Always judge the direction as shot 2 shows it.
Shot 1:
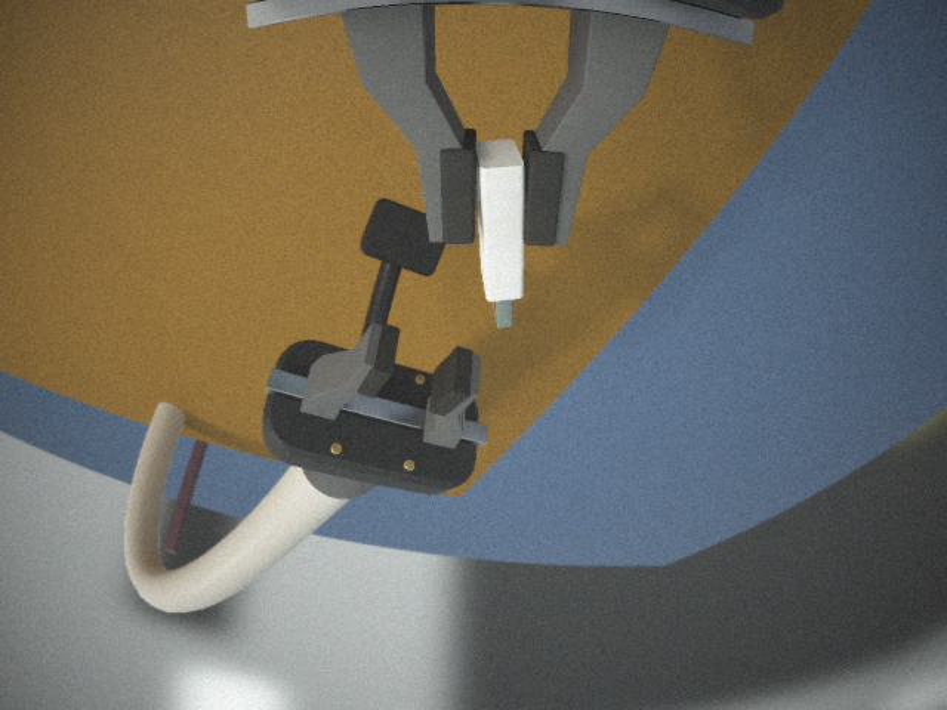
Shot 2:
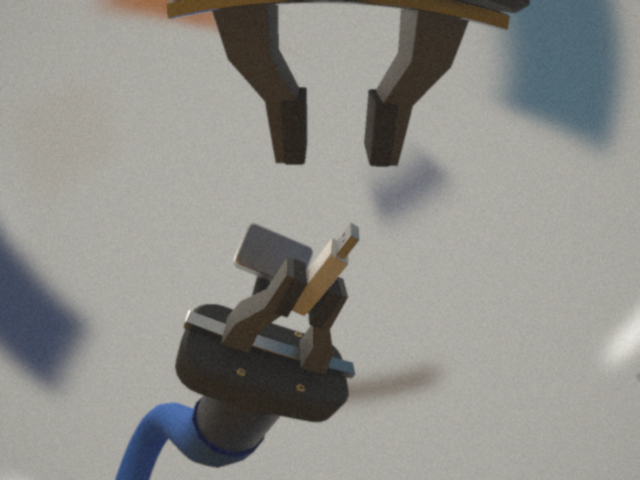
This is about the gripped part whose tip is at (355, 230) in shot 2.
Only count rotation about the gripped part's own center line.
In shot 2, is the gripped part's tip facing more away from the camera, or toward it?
Toward
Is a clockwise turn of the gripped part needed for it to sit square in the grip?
No
